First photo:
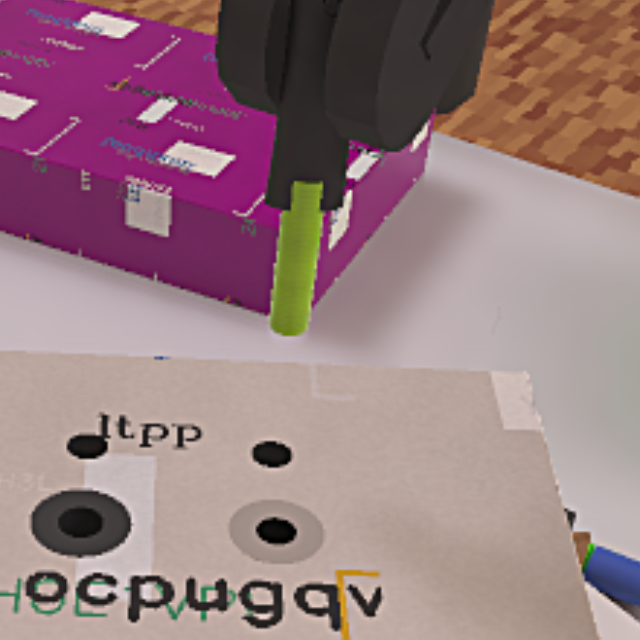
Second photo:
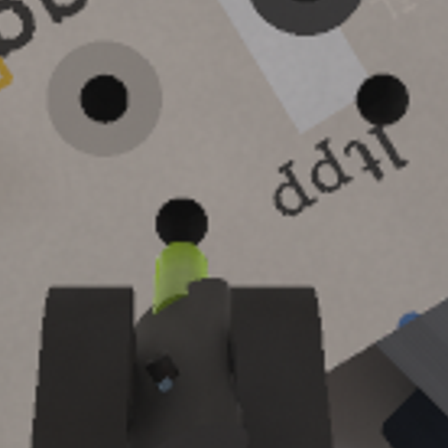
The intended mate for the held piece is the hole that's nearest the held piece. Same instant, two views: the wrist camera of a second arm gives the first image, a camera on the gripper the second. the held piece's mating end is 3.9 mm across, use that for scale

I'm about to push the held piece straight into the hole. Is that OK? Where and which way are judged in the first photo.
Yes. It's lined up and straight, so slide it straight in.
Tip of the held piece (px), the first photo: (288, 325)
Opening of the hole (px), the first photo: (272, 454)
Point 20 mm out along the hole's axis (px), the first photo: (292, 293)
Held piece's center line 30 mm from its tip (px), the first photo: (326, 24)
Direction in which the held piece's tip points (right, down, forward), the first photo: [-0.02, 0.71, 0.71]
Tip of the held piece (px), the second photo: (181, 267)
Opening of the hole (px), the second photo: (181, 223)
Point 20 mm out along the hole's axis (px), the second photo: (181, 278)
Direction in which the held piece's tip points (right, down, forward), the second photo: [0.00, -0.06, 1.00]
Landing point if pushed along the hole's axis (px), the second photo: (181, 223)
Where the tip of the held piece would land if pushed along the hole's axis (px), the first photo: (272, 454)
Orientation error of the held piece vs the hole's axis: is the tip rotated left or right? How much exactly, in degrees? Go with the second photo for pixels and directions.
0.0 degrees
